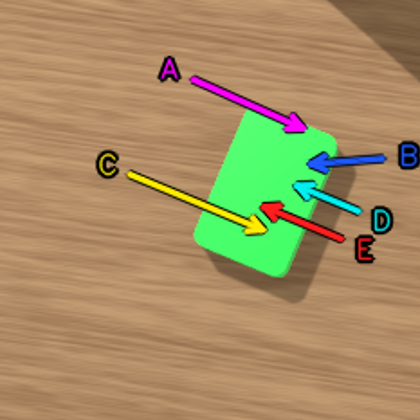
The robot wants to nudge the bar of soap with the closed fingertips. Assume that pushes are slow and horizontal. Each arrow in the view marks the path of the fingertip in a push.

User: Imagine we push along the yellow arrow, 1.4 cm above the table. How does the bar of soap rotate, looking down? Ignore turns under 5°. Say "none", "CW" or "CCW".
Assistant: CCW
